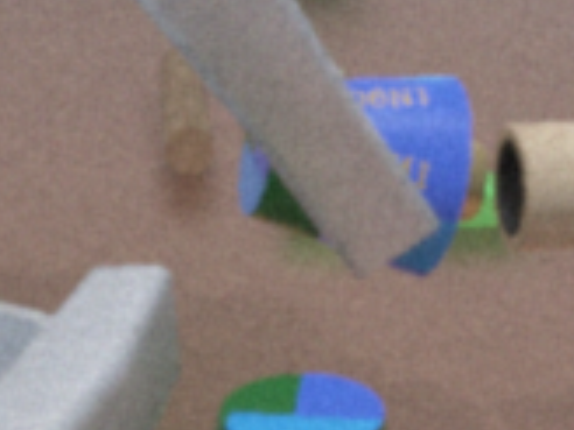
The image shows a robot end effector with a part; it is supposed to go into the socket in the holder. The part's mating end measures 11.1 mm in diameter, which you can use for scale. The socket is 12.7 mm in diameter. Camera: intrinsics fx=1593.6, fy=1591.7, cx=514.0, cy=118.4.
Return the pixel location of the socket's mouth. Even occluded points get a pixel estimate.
(509, 188)
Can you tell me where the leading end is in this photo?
(474, 183)
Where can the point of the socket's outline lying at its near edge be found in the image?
(523, 187)
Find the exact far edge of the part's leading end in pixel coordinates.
(461, 183)
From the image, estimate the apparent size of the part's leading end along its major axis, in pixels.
76 px
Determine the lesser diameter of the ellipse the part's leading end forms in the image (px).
26 px
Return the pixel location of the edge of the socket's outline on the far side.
(496, 188)
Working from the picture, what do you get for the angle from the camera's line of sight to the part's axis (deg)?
70°
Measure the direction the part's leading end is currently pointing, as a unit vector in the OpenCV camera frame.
[0.92, 0.16, 0.36]
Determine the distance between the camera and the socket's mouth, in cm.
21.9 cm
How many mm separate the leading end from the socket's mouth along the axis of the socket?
4.2 mm
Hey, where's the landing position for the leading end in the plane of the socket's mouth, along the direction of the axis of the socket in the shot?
(503, 181)
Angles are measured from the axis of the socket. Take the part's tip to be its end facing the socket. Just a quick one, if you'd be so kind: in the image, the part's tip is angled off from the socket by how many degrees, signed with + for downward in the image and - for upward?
+11°
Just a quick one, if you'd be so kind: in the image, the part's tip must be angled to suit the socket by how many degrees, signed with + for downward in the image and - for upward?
-11°
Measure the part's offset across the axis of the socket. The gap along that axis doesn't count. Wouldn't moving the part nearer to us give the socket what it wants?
Yes
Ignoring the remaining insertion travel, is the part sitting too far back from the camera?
Yes.
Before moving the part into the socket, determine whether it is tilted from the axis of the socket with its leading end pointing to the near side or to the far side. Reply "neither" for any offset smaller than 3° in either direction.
Far side
